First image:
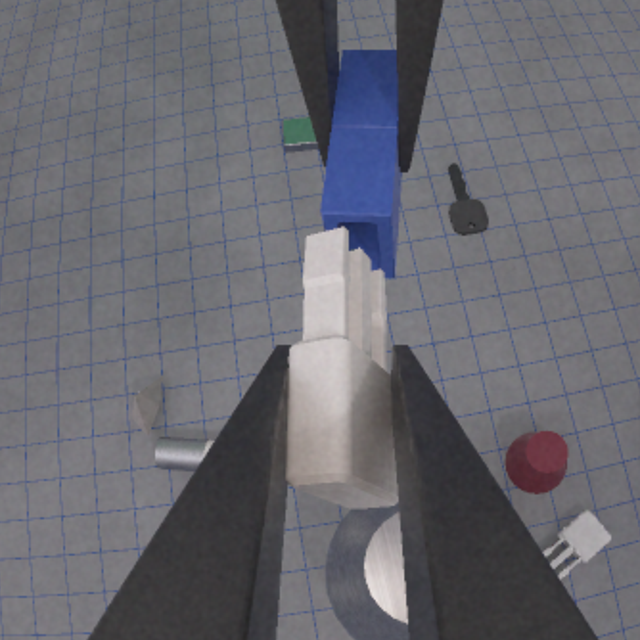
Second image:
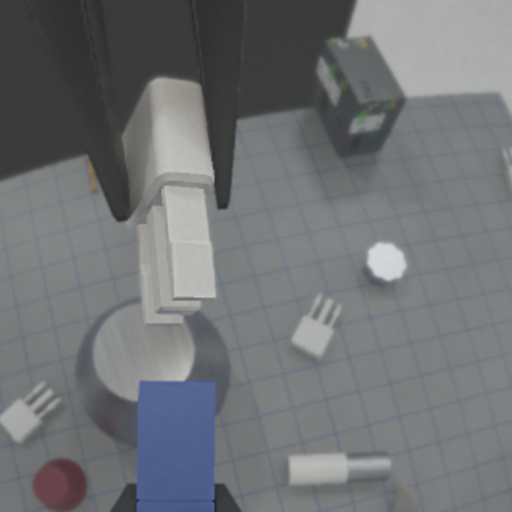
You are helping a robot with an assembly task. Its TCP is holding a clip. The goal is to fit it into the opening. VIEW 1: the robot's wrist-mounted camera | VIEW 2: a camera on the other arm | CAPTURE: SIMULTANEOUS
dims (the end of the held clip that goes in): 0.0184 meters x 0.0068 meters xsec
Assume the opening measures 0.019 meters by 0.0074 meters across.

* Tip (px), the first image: [346, 255]
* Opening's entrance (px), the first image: [360, 248]
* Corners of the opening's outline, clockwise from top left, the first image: [336, 221], [377, 222], [381, 272], [345, 270]
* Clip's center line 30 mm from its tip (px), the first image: [347, 433]
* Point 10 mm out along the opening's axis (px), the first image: [355, 295]
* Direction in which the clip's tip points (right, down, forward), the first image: [0.00, -0.89, 0.46]
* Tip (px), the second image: [178, 312]
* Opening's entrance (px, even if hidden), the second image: [177, 391]
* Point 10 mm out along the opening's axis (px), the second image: [177, 339]
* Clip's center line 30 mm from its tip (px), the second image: [162, 154]
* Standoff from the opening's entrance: 10.5 mm
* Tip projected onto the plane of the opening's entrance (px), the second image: [177, 376]
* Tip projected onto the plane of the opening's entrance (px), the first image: [352, 202]
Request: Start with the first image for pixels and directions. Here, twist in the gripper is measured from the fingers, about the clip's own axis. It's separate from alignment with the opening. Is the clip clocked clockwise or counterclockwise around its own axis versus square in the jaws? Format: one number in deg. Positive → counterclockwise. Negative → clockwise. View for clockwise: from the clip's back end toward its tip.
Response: 25
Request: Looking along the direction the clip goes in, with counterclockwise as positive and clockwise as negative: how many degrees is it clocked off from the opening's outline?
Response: 20°
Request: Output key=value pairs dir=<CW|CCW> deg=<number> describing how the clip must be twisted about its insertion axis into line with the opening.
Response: dir=CW deg=20
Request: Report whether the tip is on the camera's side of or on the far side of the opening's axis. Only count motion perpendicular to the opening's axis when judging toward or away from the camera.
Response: Camera's side
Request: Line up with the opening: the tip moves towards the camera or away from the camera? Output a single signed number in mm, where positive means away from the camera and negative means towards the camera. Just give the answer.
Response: 15.8
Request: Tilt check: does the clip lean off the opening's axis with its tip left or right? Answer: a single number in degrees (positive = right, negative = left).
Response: -5
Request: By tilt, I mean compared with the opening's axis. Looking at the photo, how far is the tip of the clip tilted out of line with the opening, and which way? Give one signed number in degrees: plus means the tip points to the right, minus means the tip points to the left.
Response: -5°
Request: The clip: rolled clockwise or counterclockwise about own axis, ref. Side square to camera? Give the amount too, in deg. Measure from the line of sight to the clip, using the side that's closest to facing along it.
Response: Counterclockwise, 25°
